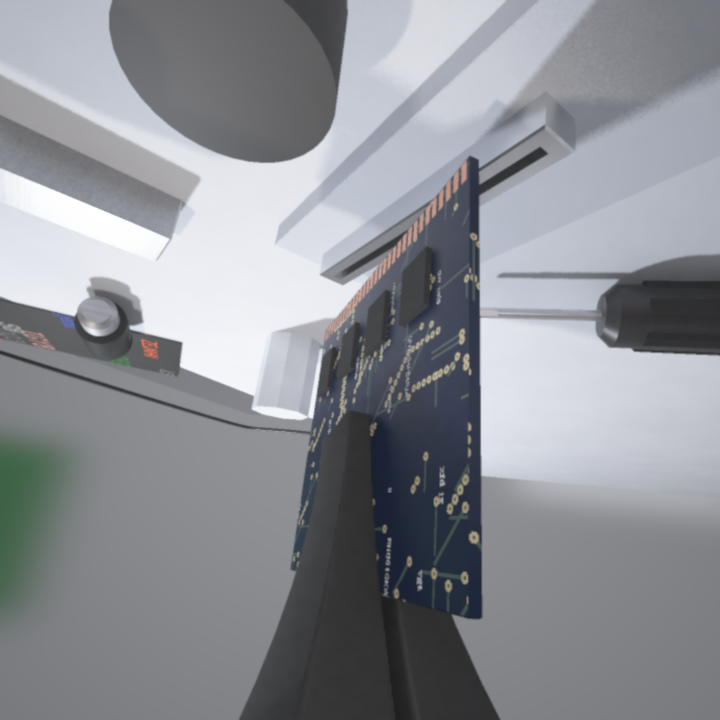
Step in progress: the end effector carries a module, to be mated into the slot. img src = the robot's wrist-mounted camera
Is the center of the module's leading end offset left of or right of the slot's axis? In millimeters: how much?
6.0 mm left
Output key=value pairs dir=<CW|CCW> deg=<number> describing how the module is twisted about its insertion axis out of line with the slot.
dir=CCW deg=13
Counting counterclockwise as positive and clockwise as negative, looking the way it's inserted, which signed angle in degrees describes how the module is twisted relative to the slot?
13°
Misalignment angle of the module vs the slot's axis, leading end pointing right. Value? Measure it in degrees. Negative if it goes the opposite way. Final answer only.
-2
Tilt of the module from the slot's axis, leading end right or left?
left
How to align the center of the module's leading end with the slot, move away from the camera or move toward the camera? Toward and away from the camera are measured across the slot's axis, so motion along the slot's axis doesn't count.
away
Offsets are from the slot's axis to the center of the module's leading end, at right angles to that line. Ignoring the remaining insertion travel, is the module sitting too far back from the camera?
No.
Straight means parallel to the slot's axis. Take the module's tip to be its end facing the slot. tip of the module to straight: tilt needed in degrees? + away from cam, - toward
-6°
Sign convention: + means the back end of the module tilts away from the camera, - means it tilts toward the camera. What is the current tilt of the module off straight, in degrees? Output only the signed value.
-6
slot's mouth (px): [413, 230]
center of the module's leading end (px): [379, 269]
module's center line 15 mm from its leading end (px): [373, 334]
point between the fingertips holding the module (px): [360, 428]
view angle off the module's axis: 55 degrees
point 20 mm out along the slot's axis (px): [404, 313]
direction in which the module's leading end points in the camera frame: [0.10, -0.91, 0.40]
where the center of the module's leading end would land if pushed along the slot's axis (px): [387, 216]
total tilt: 6 degrees
